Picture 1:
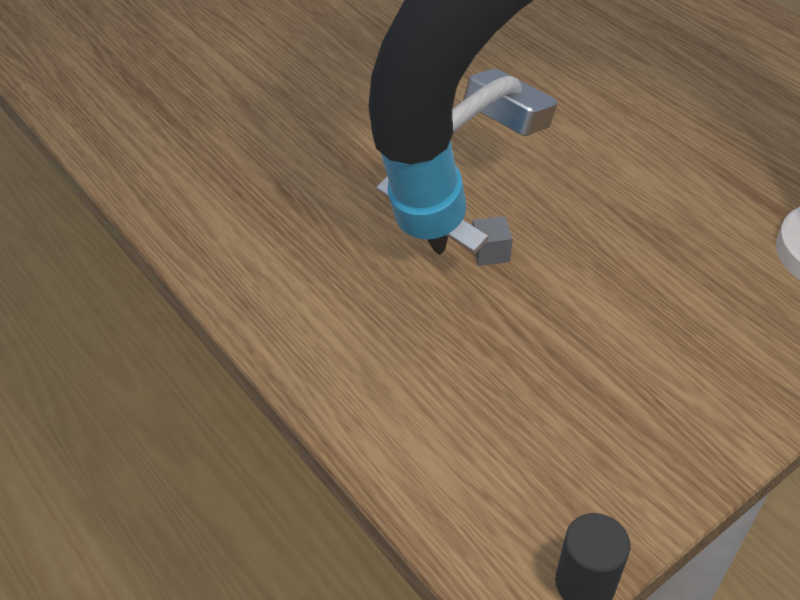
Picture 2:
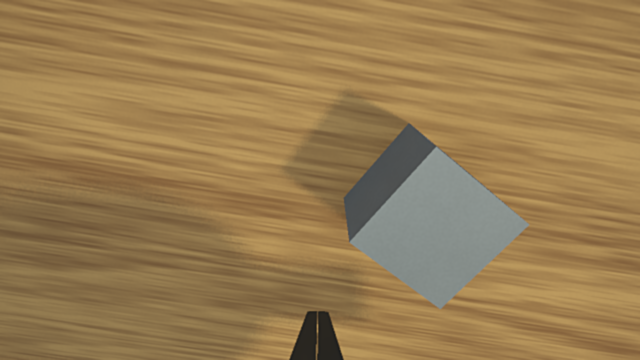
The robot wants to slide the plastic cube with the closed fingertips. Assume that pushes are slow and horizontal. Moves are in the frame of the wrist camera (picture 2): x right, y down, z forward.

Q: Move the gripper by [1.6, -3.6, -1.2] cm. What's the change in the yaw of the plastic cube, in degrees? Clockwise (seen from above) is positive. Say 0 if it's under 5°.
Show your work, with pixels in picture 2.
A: The push goes from [317, 317] to [379, 192].
In picture 2, it goes mostly up.
The center of mass is at [423, 209]. Projected to the push's height, it's at [420, 203].
The push's line passes left of the center of mass.
Pushing up, left of the center of mass, turns it clockwise.
Answer: 25

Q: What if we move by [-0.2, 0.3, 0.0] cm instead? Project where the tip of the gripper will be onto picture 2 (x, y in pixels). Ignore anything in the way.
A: [311, 327]
